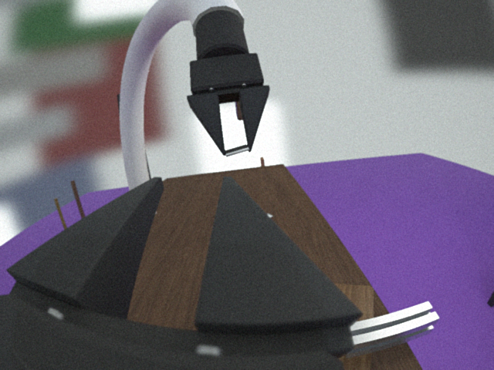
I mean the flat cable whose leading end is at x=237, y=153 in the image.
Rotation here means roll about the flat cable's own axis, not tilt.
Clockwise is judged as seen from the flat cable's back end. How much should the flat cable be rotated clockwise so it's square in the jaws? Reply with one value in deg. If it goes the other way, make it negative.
-8.7
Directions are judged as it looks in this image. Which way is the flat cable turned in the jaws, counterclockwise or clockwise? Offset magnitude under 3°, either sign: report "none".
Counterclockwise
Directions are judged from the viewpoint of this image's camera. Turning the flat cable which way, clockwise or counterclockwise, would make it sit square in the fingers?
Clockwise
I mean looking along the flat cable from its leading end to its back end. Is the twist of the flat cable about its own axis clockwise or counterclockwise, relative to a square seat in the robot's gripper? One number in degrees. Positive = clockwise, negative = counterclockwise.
-8.7
